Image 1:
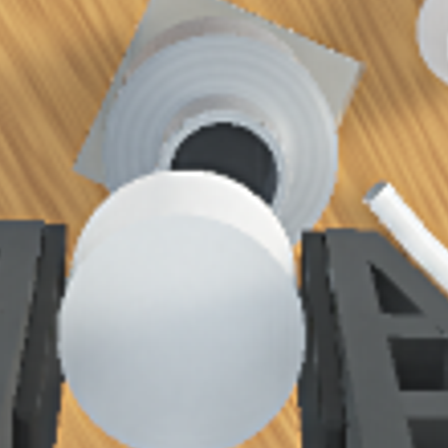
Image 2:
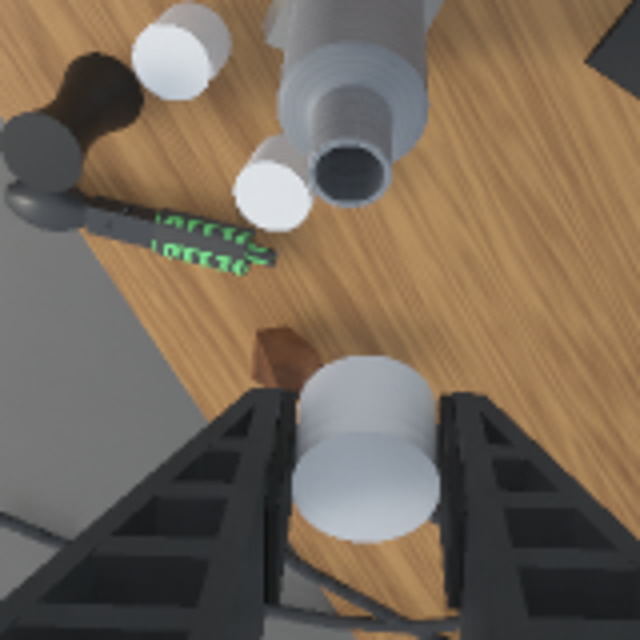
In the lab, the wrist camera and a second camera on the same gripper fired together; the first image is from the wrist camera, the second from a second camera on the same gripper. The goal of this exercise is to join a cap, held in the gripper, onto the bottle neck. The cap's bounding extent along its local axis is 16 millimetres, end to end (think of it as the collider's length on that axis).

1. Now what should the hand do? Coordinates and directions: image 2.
Swing the cap's tail end 5.3 degrees to the far side, pivoting on its leading end. Shift the cap 4.5 mm left and 0.9 mm to the far side. Then slide it straight on.
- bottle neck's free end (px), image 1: (223, 177)
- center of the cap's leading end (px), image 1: (183, 280)
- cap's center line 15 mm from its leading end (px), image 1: (181, 332)
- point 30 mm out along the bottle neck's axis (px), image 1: (228, 216)
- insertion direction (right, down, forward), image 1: [0.01, 0.04, 1.00]
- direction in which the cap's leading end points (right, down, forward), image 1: [0.02, -0.06, 1.00]
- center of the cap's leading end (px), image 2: (367, 408)
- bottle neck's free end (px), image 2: (349, 174)
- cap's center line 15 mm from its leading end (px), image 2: (365, 482)
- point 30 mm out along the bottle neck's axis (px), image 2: (343, 275)
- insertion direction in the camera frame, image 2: [0.02, -0.56, 0.83]
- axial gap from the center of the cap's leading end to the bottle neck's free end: 61.2 mm
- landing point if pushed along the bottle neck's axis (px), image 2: (373, 171)
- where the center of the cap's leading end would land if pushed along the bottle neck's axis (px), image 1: (185, 182)
